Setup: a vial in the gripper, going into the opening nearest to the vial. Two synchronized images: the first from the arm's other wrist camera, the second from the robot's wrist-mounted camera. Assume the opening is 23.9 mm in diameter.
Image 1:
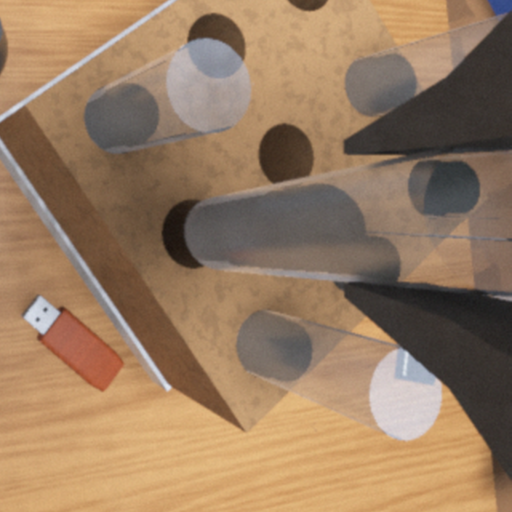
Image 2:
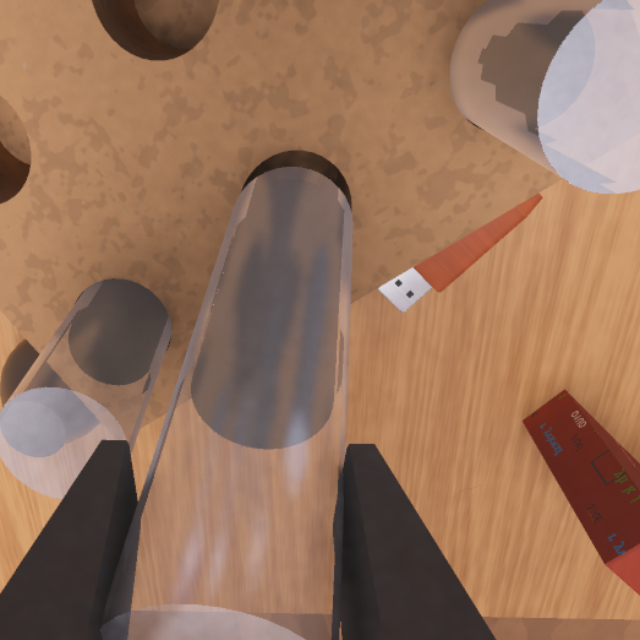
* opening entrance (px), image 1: (193, 233)
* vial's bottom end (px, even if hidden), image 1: (219, 233)
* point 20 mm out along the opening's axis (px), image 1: (230, 237)
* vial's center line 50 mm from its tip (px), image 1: (317, 227)
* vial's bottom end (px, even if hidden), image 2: (291, 225)
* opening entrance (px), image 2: (294, 211)
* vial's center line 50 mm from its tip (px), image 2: (262, 388)
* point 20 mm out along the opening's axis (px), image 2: (296, 239)
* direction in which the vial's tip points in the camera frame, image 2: [0.15, -0.69, 0.71]
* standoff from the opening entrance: 13 mm
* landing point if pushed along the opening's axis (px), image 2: (290, 208)
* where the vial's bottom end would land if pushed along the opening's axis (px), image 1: (194, 231)
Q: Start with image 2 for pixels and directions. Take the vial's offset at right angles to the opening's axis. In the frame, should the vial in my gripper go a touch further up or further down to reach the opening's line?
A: down
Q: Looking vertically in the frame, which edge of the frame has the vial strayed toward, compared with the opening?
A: The top edge
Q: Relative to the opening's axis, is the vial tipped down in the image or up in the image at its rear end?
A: down
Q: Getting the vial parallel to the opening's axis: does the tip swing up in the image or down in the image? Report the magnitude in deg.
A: down, 11°
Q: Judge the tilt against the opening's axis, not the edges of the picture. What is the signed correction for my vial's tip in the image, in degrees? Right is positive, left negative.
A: -5°
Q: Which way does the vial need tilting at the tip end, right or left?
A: Left
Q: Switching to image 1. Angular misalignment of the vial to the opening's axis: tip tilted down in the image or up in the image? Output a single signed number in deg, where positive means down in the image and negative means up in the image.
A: 4
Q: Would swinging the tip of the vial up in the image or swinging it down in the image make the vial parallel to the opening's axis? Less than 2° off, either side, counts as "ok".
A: up
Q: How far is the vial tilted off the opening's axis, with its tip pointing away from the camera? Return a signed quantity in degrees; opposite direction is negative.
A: 11
